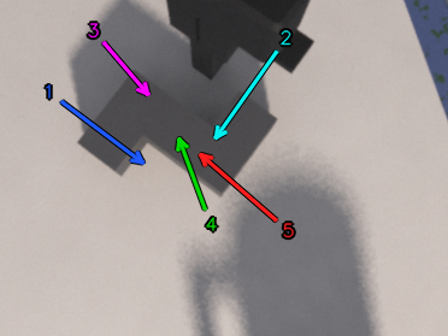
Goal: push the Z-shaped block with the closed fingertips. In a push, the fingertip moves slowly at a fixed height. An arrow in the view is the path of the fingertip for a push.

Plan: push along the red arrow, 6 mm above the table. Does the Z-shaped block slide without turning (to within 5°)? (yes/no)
yes
